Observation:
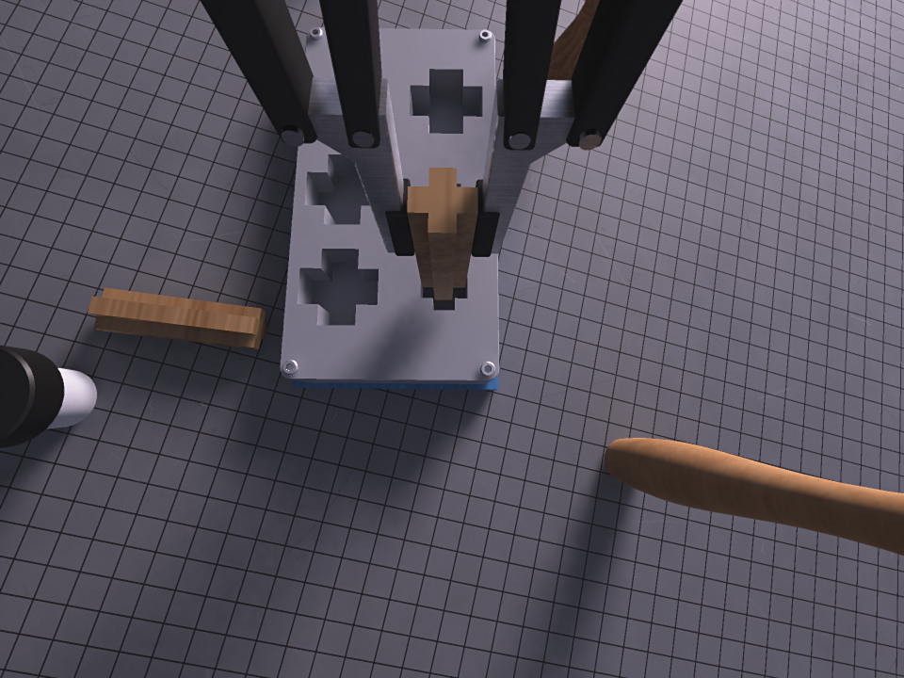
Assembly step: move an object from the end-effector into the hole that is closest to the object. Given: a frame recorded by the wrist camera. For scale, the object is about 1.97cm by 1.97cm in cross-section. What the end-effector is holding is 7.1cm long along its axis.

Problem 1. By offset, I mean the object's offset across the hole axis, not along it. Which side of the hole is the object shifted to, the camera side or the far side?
The far side, 1.2 mm.
